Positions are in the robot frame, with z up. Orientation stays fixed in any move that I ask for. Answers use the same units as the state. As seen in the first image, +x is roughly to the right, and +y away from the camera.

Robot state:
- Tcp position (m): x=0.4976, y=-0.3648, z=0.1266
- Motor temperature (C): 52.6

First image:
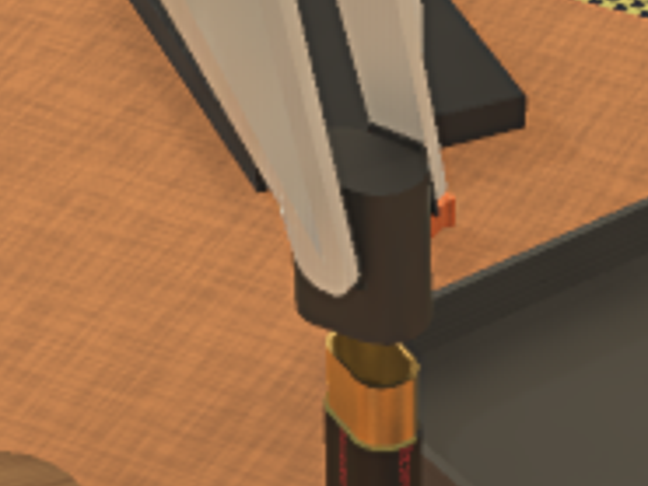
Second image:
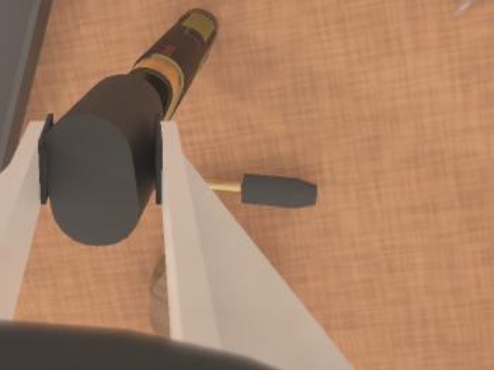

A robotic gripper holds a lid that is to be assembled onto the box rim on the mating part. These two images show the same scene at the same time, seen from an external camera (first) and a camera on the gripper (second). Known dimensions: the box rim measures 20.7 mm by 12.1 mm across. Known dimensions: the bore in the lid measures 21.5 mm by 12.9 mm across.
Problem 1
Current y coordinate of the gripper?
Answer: -0.3648 m
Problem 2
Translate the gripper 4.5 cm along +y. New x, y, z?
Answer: x=0.4976, y=-0.3198, z=0.1266
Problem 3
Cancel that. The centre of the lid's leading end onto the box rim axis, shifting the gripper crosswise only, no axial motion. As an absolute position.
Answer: x=0.4990, y=-0.3669, z=0.1266
